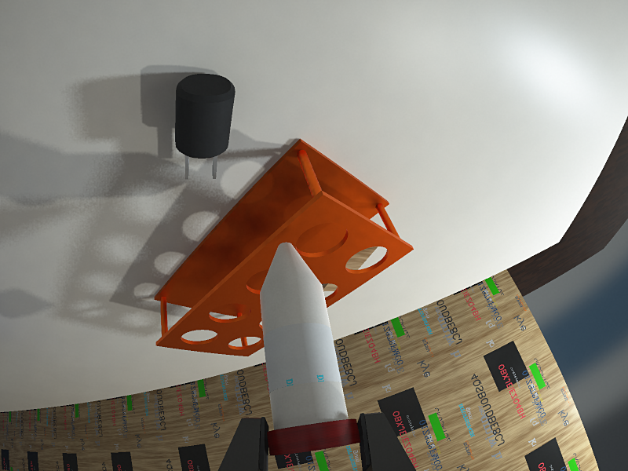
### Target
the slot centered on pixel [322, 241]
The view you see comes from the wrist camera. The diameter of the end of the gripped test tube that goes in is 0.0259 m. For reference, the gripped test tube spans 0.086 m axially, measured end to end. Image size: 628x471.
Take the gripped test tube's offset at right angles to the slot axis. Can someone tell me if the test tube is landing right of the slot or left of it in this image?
It's landing left of it.
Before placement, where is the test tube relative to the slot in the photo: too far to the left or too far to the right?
It's too far to the left.
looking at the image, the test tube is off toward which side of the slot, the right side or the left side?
the left side
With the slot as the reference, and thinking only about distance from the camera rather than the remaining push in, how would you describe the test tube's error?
Closer to the camera than the target
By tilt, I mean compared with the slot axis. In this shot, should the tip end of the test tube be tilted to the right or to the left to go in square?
It should be tilted to the left.
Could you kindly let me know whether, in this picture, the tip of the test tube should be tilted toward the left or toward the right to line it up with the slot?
The tip should be tilted toward the left.
